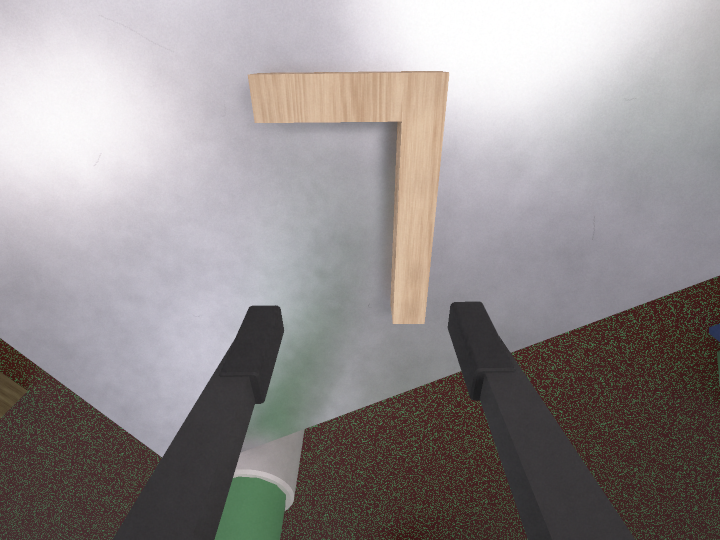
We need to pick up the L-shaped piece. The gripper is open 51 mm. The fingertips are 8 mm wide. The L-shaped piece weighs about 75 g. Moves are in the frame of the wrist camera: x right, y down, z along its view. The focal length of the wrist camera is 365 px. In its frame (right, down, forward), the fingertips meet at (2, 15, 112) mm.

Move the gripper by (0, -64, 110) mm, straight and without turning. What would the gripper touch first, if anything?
The L-shaped piece

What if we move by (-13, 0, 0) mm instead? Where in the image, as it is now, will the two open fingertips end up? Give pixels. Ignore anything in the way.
(240, 318) and (406, 315)

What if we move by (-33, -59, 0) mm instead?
(176, 128) and (341, 124)

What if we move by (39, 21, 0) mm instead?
(408, 386) and (574, 383)

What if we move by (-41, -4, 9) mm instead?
(164, 304) and (317, 301)

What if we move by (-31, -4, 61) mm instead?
(244, 292) and (351, 290)

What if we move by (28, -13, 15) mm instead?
(371, 277) and (518, 274)
